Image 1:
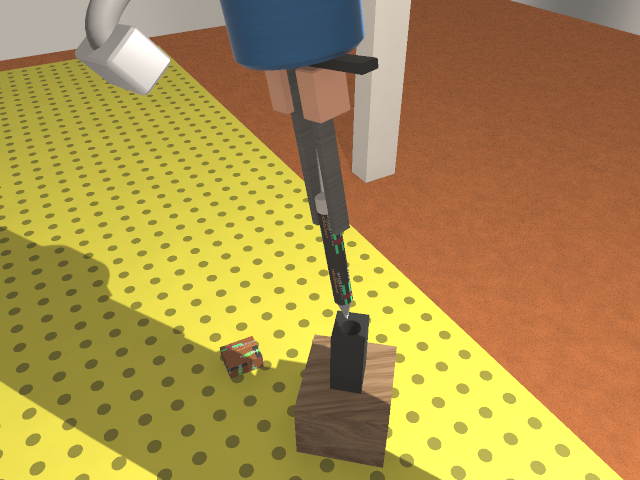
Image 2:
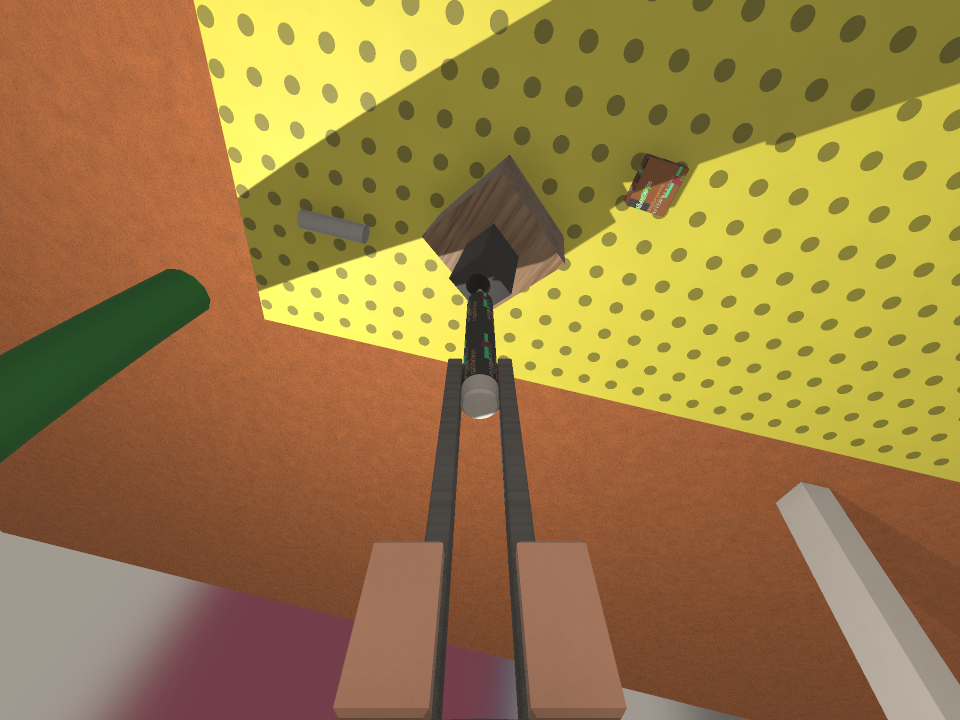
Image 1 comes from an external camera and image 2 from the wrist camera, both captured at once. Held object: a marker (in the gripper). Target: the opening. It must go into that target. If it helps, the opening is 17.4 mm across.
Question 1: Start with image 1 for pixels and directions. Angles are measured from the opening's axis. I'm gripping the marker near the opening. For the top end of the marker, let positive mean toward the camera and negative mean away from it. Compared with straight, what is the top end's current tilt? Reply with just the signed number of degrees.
-4

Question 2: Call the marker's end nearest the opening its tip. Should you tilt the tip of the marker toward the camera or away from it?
away
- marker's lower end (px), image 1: [346, 318]
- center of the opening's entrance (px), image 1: [351, 327]
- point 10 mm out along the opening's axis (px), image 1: [351, 319]
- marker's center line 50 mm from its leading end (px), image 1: [338, 271]
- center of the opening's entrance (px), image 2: [478, 285]
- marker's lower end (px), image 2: [480, 289]
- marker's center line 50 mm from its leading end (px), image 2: [480, 325]
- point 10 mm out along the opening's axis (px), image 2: [475, 292]
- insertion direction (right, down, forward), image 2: [0.16, -0.60, 0.79]
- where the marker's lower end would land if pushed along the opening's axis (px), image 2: [482, 282]
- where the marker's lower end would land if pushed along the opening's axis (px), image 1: [346, 327]
